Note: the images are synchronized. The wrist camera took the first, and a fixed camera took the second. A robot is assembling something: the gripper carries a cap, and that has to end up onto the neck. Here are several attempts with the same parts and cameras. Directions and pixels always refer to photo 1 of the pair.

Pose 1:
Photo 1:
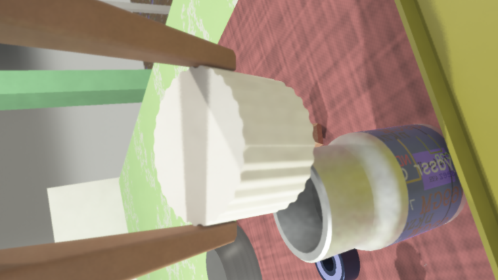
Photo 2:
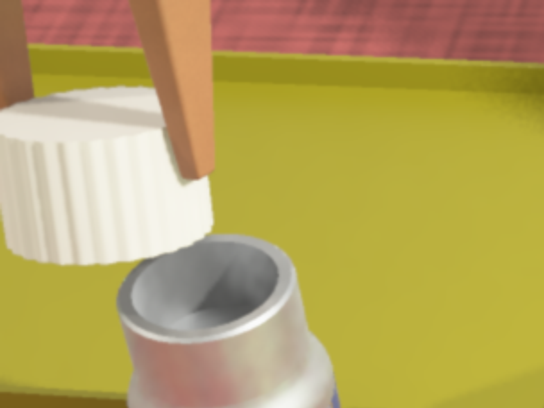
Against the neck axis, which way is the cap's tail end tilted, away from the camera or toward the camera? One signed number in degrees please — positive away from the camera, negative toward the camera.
-17

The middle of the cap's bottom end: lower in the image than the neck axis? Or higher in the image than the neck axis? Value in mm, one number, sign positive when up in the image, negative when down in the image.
23

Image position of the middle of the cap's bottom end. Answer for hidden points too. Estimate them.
(263,145)

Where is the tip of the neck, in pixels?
(295,207)

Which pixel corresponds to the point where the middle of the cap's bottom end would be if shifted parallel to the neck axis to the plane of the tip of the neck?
(286,142)

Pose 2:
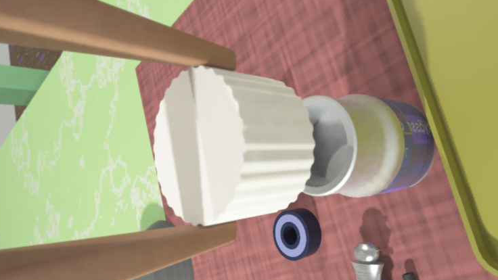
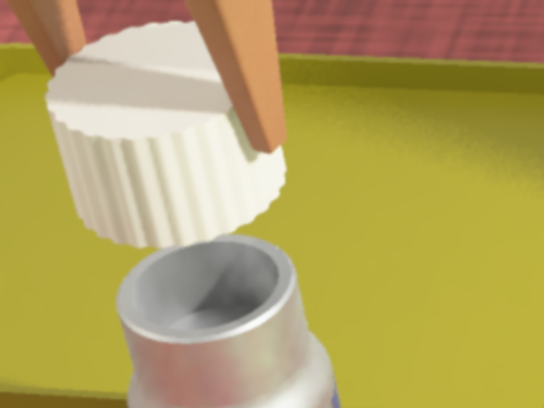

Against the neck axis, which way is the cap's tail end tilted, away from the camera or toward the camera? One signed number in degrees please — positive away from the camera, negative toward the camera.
0

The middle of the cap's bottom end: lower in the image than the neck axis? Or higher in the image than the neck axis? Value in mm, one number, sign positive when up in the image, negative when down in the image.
0

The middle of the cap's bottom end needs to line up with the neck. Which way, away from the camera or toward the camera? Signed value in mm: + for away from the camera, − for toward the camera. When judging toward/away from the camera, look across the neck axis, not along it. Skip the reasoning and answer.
0

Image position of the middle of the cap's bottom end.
(263,145)

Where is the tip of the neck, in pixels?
(313,145)

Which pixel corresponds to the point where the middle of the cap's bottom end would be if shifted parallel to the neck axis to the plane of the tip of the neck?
(313,145)

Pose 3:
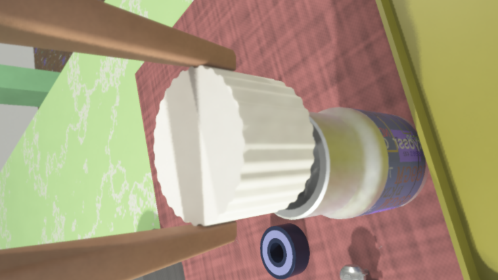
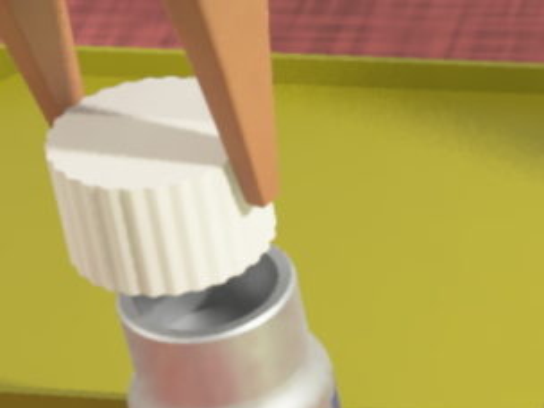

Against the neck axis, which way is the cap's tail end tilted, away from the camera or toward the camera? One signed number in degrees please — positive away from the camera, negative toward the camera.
-2

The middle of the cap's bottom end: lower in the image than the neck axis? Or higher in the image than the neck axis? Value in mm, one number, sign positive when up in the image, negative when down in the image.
7

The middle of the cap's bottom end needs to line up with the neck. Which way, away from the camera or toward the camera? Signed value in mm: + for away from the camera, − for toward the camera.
0

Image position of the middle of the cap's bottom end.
(263,145)

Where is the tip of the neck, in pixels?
(286,164)

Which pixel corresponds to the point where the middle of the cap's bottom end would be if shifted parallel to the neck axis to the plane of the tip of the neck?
(286,146)

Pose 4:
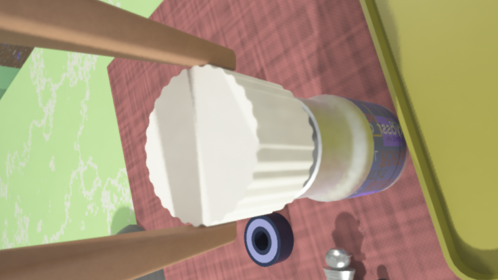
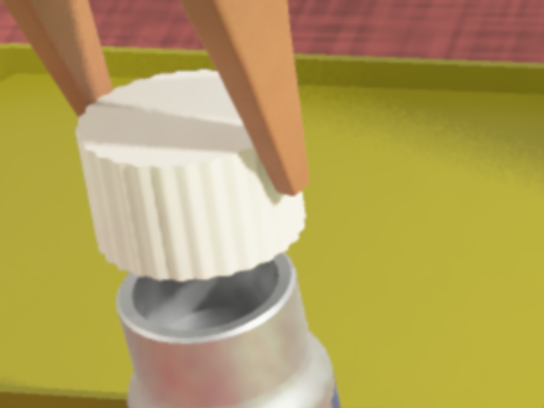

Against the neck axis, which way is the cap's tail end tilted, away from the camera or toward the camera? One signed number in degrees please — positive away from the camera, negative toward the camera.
-6

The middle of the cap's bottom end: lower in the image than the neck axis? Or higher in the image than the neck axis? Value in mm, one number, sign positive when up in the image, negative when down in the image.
0

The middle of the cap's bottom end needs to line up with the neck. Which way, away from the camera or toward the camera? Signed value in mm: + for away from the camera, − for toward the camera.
3

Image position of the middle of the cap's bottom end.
(257,147)

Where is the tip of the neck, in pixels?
(277,148)

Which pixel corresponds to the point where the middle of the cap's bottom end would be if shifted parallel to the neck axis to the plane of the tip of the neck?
(283,147)
